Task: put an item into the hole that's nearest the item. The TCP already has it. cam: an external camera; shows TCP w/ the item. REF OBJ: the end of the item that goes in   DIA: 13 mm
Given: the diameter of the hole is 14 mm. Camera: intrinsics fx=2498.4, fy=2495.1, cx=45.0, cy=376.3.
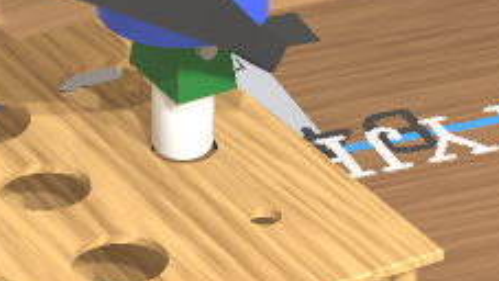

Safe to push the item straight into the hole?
Yes. It's lined up and straight, so guide it straight in.
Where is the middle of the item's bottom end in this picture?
(182, 145)
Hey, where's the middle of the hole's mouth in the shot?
(184, 146)
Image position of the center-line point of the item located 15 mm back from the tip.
(182, 83)
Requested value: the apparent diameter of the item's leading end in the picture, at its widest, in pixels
55 px
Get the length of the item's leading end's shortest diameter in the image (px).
28 px
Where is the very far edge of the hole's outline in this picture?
(184, 130)
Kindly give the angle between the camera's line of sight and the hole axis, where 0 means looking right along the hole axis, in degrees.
61 degrees
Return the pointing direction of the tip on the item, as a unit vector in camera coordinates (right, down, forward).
[0.03, 0.81, 0.59]
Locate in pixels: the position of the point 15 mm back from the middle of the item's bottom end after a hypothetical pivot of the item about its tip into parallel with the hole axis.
(181, 82)
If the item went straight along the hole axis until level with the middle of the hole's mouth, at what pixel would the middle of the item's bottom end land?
(182, 147)
